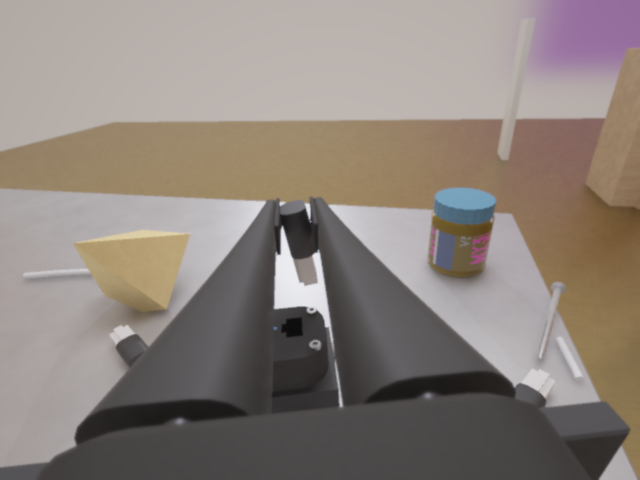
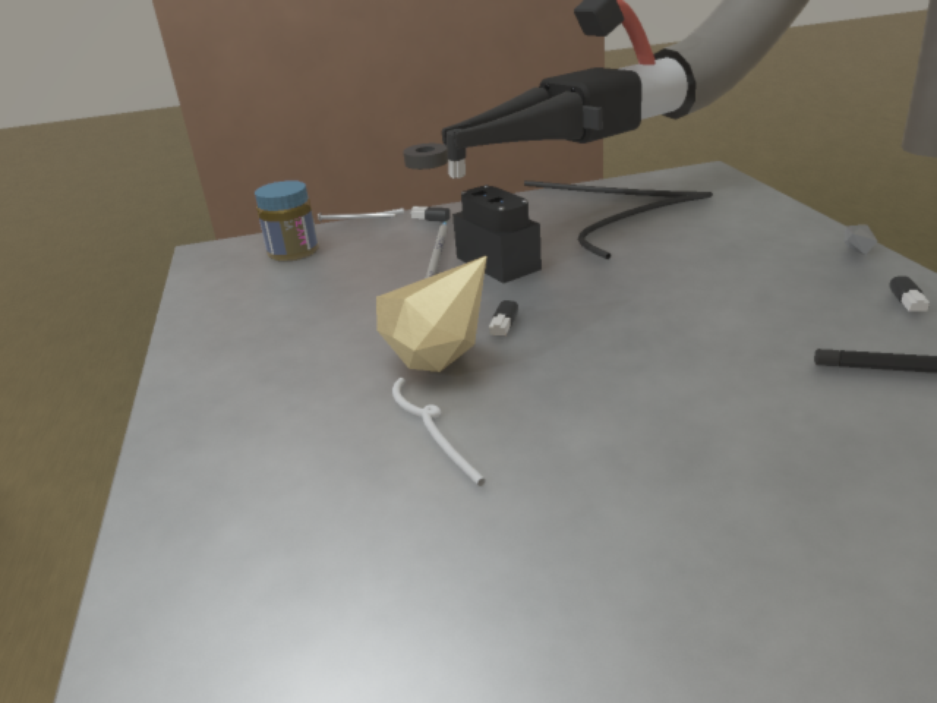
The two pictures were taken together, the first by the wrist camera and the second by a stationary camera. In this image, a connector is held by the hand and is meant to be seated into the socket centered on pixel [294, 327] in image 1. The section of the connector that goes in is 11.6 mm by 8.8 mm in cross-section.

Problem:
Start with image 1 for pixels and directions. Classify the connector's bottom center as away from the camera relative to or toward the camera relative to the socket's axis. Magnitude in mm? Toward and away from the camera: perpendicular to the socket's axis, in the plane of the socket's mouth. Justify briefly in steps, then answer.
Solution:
Image 1: bottom at (310, 278), socket at (294, 327)
Image 2: bottom at (457, 175), socket at (479, 193)
Let g be the gap along the axis, d the offset away from image 1's camera, and s the offset to the right in image 1
s ≈ 9.9 mm
In image 1 it looks 20.7 mm out along the axis: 0.75 g + 0.67 d - 0.03 s = 20.7
In image 2 it looks 15.5 mm out along the axis: 0.95 g - 0.18 d + 0.27 s = 15.5
Solving: g = 16.0 mm, d = 13.4 mm
So: Away, 13.4 mm
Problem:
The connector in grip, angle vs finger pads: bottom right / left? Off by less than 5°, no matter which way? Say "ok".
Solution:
Right
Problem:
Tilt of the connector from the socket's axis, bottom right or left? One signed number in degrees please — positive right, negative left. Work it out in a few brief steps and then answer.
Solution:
Bottom at (310, 278)
30 mm back along its center line: (295, 221)
If it were straight, that would be at (305, 220)
The difference has a component of 9.5 px left
At about 2.35 px/mm, that's 9.5 / 2.35 = 4.0 mm
Its upper end leans asin(4.0 / 30) = 8° that way, so its bottom points right
So: 8
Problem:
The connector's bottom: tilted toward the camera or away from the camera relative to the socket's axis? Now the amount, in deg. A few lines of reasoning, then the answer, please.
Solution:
If it were straight, the connector would be seen about 55° from end-on
It's seen about 57° from end-on
Its upper end leans 57 - 55 = 2° away from the camera, so its bottom points toward the camera
So: Toward, 2°
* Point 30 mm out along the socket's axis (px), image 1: (287, 271)
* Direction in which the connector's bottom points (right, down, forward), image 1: [0.19, 0.87, 0.46]
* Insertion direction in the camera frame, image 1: [0.05, 0.88, 0.48]
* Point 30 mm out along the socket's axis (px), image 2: (476, 157)
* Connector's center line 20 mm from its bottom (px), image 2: (456, 152)
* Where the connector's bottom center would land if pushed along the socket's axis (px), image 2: (459, 194)
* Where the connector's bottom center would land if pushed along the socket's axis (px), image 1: (313, 305)
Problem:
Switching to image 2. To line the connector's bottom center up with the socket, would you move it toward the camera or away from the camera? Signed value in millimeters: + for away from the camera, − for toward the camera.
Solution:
-0.8
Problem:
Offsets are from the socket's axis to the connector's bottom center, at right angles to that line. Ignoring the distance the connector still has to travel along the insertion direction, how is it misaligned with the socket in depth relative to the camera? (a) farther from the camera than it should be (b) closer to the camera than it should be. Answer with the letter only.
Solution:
a
